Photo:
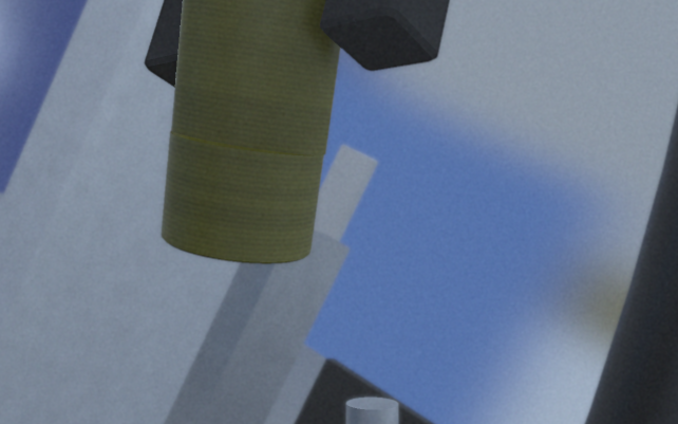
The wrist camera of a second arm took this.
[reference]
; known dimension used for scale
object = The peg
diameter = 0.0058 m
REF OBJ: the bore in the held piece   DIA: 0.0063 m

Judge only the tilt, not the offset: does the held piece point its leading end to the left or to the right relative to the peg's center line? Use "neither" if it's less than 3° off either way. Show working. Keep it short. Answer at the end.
Leading end at (236, 244)
20 mm back along its center line: (258, 57)
If it were straight, that would be at (238, 59)
The difference has a component of 22.9 px to the right
At about 9.54 px/mm, that's 22.9 / 9.54 = 2.4 mm
Its tail end leans asin(2.4 / 20) = 7° that way, so its leading end points to the left
=> left
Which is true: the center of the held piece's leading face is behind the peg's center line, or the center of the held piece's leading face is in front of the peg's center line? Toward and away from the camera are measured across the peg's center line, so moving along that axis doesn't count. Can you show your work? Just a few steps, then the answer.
Leading end at (236, 244), peg at (372, 403)
Gap along the axis ≈ 17.1 mm
Pushed straight on, it lands at (236, 398)
Its miss has a component of 5.2 px away from the viewer
Scale that way ≈ 2.16 px/mm
Offset = 5.2 / 2.16 = 2.4 mm
=> behind
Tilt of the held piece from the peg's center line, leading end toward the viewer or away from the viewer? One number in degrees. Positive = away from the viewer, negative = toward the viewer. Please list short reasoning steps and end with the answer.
If it were straight, the held piece would be seen about 88° from end-on
It's seen about 77° from end-on
Its tail end leans 88 - 77 = 11° toward the viewer, so its leading end points away from the viewer
=> 11
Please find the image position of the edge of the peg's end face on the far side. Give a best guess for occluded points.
(370, 397)
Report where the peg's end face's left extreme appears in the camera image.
(346, 403)
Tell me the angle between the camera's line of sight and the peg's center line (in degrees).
76°
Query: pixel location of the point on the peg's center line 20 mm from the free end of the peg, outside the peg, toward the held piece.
(375, 220)
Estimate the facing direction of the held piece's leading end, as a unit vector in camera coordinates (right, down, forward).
[-0.15, 0.96, 0.24]
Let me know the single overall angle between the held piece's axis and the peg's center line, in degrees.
13°
